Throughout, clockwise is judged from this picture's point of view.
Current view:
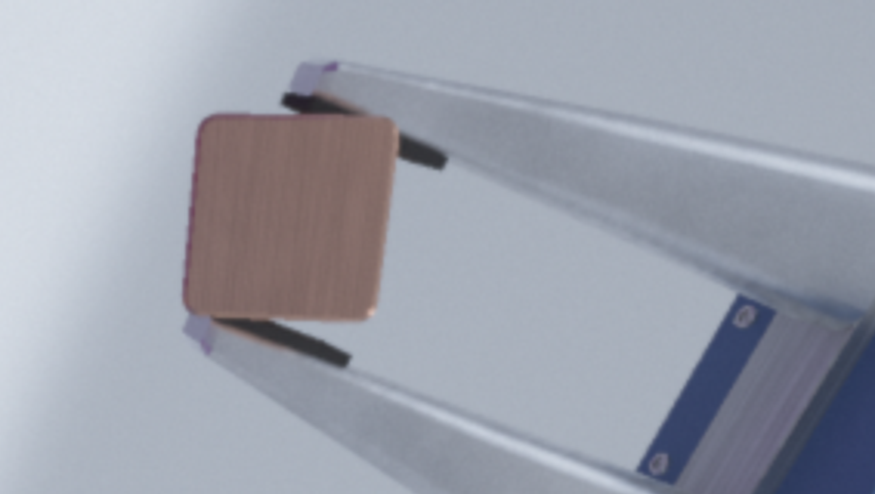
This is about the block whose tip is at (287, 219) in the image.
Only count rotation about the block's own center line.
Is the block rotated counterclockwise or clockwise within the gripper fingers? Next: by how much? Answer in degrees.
Counterclockwise, 19.2 degrees
